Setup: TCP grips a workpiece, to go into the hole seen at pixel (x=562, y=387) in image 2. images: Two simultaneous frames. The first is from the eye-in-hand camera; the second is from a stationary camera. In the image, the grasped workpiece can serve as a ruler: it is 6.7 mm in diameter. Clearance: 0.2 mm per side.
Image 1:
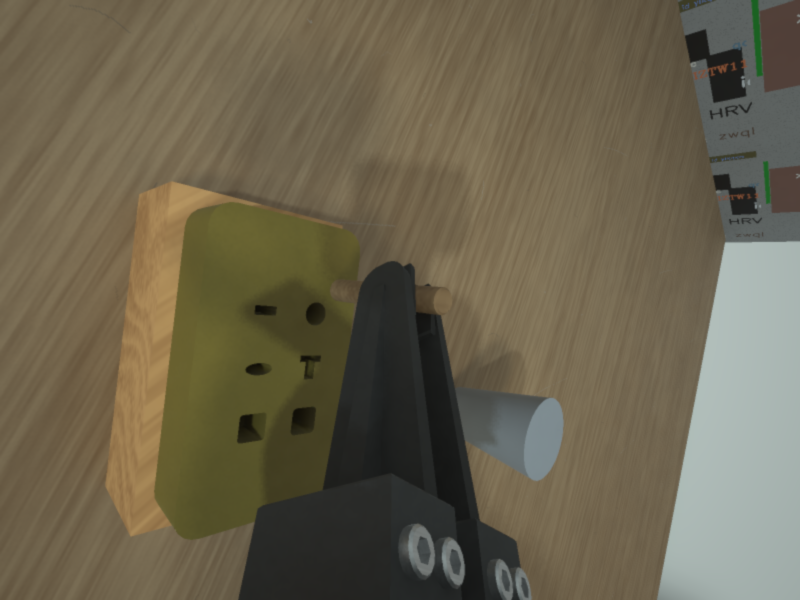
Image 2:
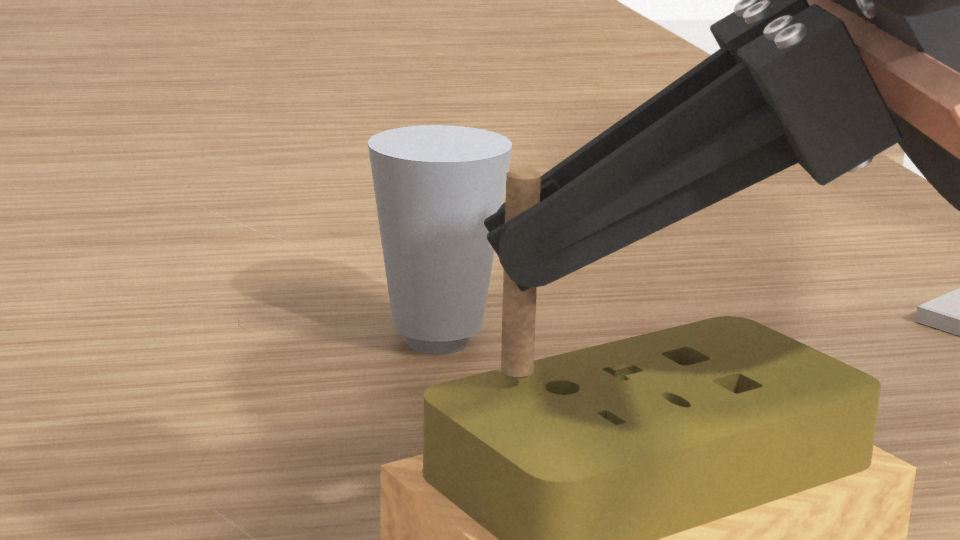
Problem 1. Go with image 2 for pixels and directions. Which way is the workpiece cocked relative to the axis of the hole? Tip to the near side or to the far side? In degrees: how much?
0.0°

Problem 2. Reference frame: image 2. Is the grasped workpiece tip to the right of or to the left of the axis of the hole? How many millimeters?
left, 9.3 mm
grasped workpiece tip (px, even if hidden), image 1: x=338, y=290
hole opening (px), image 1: x=315, y=313
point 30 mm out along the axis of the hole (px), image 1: x=381, y=326
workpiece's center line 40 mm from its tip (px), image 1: x=437, y=300
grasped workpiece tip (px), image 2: x=517, y=373
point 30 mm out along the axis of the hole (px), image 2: x=568, y=247
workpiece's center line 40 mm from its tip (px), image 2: x=523, y=183
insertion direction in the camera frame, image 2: [-0.02, 0.94, 0.34]
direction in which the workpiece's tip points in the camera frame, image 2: [-0.02, 0.94, 0.34]
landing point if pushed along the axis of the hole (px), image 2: x=516, y=386
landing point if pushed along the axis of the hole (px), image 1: x=332, y=289

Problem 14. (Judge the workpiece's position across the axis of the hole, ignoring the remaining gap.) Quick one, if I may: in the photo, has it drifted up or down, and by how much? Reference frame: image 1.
Up, 8.2 mm

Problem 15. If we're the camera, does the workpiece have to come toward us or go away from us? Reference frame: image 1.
toward us

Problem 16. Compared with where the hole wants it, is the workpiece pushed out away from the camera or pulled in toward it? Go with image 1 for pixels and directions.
Pushed out
